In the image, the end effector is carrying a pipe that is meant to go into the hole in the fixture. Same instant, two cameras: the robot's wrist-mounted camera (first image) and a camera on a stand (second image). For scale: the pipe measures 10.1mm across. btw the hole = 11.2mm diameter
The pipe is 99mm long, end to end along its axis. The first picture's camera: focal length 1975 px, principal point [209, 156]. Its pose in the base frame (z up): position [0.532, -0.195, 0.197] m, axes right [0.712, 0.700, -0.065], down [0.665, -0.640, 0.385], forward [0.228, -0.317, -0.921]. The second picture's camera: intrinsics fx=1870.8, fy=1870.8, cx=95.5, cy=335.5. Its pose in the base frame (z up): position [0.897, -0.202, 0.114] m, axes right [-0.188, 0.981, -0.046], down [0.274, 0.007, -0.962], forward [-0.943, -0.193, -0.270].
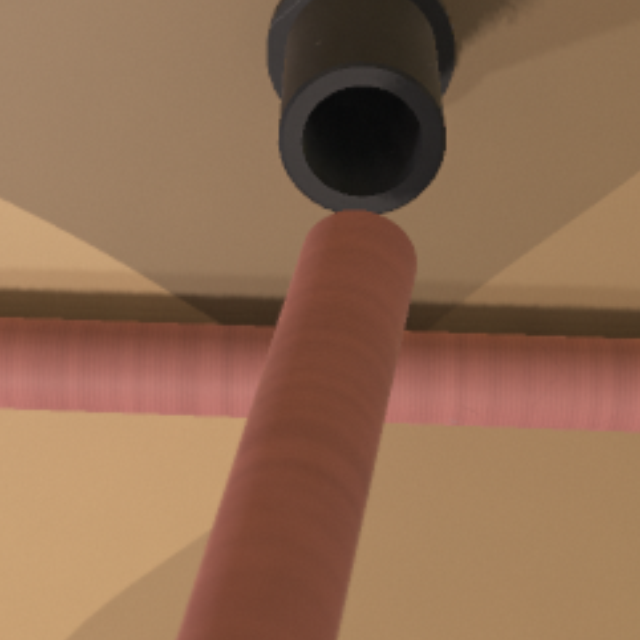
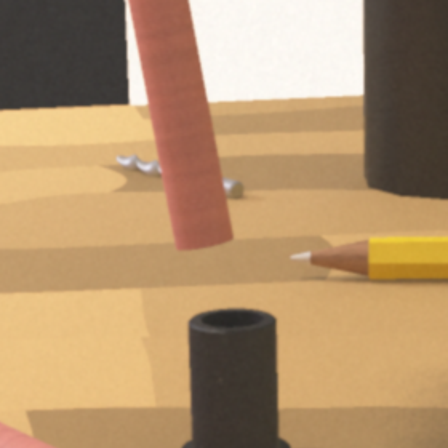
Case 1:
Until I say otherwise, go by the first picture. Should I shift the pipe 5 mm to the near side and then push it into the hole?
Not yet. Swing the pipe's tail end 8.1 degrees right and 4.9 degrees to the near side, pivoting on its tip. Then make that move, and push it straight in.

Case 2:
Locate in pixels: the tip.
[359, 260]

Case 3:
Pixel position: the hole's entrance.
[362, 141]

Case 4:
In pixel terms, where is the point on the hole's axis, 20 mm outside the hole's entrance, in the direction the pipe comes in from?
[363, 232]

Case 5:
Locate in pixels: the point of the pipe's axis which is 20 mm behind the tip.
[324, 389]

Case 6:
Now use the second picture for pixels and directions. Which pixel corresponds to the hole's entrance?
[232, 319]

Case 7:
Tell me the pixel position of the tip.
[204, 243]

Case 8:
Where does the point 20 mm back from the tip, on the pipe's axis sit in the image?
[183, 128]

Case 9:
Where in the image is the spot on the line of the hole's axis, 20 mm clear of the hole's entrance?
[229, 207]

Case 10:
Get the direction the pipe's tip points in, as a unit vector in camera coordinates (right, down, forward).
[0.20, 0.96, 0.20]

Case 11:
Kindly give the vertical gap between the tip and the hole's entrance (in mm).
15

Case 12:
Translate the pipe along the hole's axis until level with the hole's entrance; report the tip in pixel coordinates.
[207, 324]

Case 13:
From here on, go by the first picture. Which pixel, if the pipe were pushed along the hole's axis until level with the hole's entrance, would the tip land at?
[358, 193]
